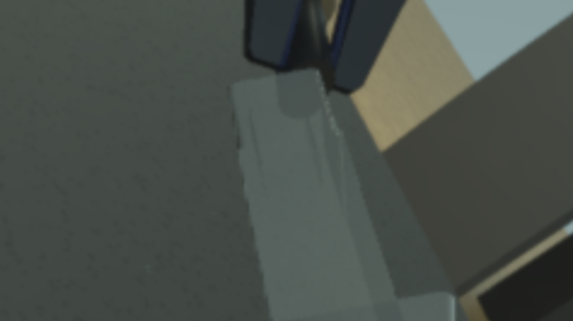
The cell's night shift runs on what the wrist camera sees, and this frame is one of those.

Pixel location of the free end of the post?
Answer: [306, 90]
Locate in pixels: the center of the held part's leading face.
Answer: [277, 120]
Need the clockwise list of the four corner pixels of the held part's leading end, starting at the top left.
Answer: [226, 83], [318, 66], [324, 154], [241, 170]
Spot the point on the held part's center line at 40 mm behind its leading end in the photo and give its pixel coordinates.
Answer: [319, 281]
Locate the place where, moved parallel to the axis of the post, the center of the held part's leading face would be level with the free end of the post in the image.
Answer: [274, 78]
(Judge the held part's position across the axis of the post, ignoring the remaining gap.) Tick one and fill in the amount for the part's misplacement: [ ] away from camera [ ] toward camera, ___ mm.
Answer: Toward camera, 3.6 mm
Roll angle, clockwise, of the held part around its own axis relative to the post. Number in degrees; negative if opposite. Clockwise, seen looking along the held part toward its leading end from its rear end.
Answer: -29.4
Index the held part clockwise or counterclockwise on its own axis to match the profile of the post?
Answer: clockwise
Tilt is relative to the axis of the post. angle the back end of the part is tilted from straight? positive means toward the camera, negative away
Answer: -5.9°
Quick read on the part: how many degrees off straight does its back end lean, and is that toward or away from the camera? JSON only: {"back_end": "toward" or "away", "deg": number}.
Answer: {"back_end": "away", "deg": 5.9}
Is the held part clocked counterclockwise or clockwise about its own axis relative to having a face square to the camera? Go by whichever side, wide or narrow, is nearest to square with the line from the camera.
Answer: clockwise
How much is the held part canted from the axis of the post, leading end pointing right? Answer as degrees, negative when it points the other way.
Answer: -5.5
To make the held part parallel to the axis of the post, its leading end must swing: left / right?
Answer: right
